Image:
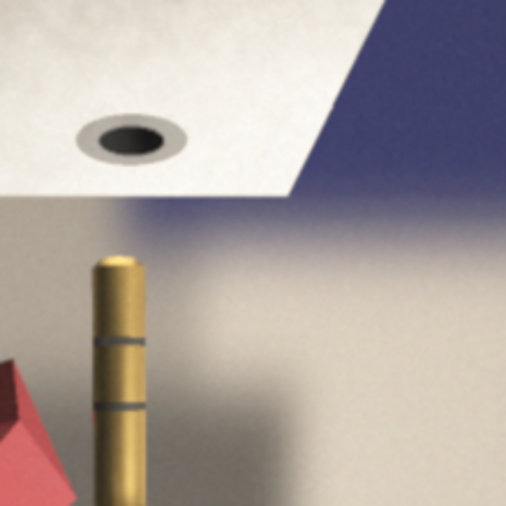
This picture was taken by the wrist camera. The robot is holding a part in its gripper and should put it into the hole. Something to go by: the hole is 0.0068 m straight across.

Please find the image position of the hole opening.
[131, 141]
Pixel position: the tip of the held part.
[118, 259]
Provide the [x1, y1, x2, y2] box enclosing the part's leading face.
[99, 257, 137, 262]
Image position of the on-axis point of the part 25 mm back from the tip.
[119, 472]
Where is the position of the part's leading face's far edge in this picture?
[118, 262]
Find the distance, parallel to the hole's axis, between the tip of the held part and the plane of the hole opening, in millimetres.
8.1 mm
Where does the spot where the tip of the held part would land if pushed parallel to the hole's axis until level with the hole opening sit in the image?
[118, 191]
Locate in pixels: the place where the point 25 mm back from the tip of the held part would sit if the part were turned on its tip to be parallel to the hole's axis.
[118, 472]
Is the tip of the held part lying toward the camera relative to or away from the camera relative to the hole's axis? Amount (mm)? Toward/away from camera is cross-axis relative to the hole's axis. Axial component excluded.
Away, 12.8 mm
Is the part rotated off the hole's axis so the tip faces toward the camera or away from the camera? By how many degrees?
Toward, 9.7°
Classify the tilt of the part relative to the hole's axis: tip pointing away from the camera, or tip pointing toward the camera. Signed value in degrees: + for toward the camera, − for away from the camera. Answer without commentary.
9.7
